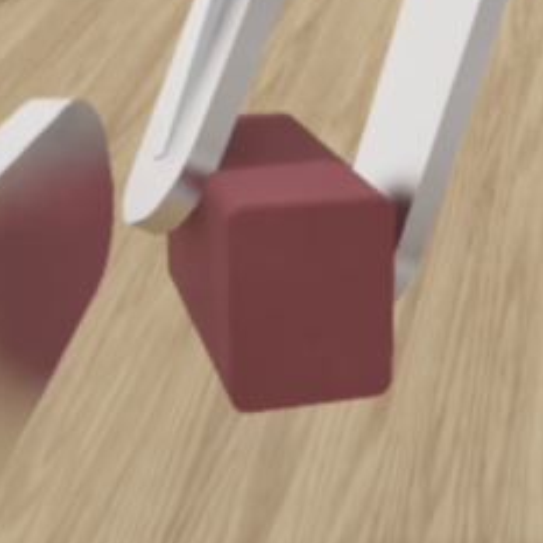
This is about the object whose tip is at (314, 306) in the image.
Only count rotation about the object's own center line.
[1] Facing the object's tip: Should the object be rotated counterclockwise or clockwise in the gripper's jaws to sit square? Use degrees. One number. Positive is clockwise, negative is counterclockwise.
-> +30
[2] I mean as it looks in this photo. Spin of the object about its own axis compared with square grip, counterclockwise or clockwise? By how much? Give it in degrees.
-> 30 deg counterclockwise
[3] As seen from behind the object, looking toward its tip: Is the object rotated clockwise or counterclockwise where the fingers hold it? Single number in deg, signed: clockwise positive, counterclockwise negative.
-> +30
